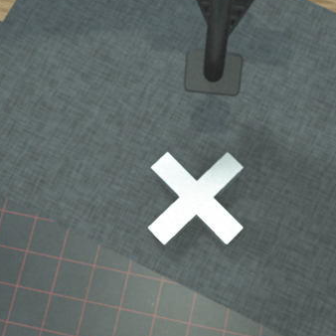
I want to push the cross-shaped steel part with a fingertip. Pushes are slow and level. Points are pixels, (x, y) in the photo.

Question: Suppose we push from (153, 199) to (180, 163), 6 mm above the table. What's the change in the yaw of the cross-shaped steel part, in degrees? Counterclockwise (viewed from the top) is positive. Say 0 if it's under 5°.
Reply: -37
